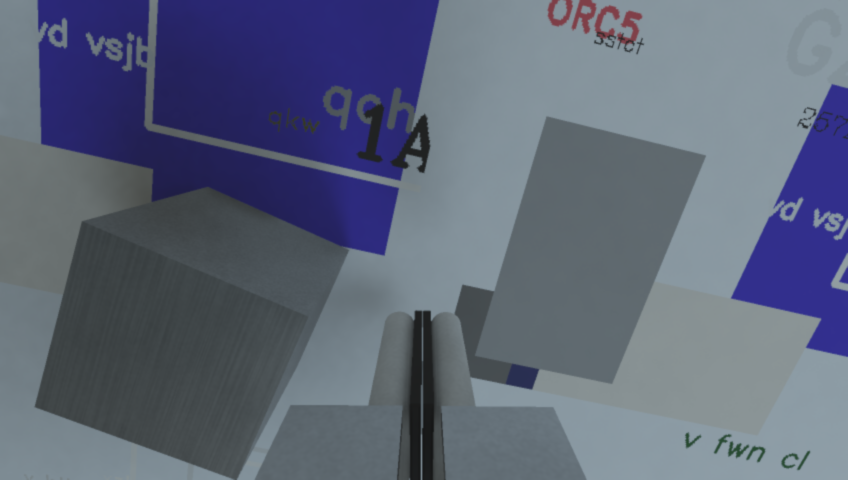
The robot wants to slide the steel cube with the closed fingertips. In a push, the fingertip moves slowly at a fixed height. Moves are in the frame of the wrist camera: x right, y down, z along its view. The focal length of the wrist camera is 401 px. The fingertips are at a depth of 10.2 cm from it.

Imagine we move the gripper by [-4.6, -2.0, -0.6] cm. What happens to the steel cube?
It slides, and turns counterclockwise by about 45° (seen from above).

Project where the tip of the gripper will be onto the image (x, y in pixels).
[230, 265]

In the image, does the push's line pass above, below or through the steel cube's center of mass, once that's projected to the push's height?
Above it

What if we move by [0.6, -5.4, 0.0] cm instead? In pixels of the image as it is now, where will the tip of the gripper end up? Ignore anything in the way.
[444, 130]

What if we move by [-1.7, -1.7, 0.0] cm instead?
[354, 277]

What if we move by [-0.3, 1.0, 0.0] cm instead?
[410, 384]

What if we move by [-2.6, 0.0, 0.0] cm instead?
[321, 343]
